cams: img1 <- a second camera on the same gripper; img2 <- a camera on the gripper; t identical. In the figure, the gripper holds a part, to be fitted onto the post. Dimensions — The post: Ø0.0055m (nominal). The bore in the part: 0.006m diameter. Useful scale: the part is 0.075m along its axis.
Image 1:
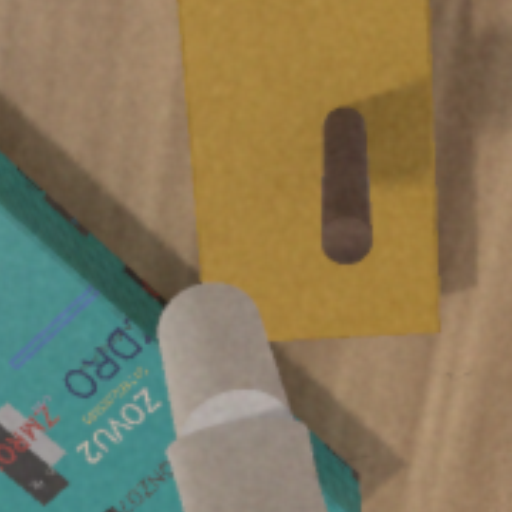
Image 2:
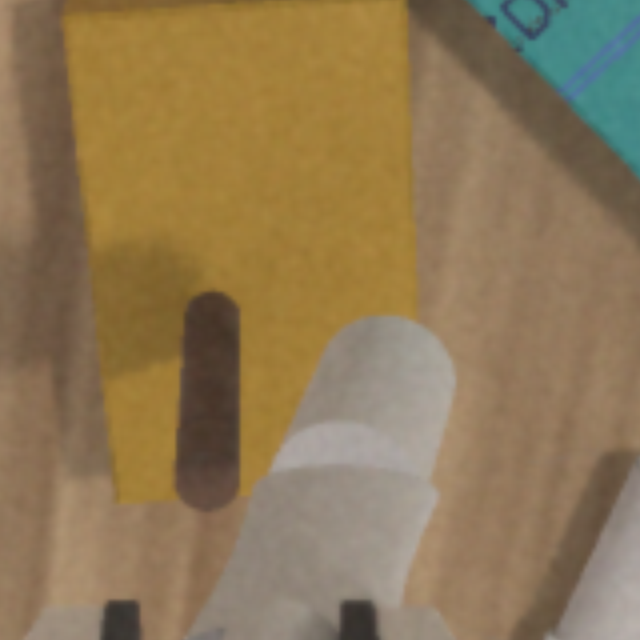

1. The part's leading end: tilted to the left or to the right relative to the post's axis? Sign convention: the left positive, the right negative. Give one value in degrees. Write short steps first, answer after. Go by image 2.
Leading end at (387,378)
30 mm back along its center line: (326,543)
If it were straight, that would be at (415,558)
The difference has a component of 88.4 px to the left
At about 14.98 px/mm, that's 88.4 / 14.98 = 5.9 mm
Its rear end leans asin(5.9 / 30) = 11° that way, so its leading end points to the right
Answer: -11

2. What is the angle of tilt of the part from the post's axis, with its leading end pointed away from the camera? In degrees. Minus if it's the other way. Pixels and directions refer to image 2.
2

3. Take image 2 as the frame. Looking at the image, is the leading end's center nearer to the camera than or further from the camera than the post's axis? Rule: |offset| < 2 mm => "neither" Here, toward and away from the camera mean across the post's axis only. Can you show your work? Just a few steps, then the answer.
Image 2: leading end at (387,378), post at (207,481)
Image 1: leading end at (209,327), post at (346,241)
Let g be the gap along the axis, d the offset away from image 2's camera, and s the offset to the right in image 2
s ≈ 15.1 mm
In image 2 it looks -8.7 mm out along the axis: 0.45 g + 0.89 d - 0.09 s = -8.7
In image 1 it looks 8.9 mm out along the axis: 0.4 g - 0.91 d + 0.02 s = 8.9
Solving: g = 1.3 mm, d = -8.9 mm
Answer: nearer

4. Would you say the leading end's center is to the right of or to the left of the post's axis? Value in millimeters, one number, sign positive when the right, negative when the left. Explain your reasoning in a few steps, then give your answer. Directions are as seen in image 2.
Leading end at (387,378), post at (207,481)
Gap along the axis ≈ 1.2 mm
Pushed straight on, it lands at (386,372)
Its miss has a component of 185.0 px to the right
Scale that way ≈ 12.29 px/mm
Offset = 185.0 / 12.29 = 15.1 mm
Answer: 15.1
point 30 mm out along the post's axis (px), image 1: (349,381)
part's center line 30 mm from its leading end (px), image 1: (250,491)
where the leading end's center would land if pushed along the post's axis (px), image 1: (210,322)

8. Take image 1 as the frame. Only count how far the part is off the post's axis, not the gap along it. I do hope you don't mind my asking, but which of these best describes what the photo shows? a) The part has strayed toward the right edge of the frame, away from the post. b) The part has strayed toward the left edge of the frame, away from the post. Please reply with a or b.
b

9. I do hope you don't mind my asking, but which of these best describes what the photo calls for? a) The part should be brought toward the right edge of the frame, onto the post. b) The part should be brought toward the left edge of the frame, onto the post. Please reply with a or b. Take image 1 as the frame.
a
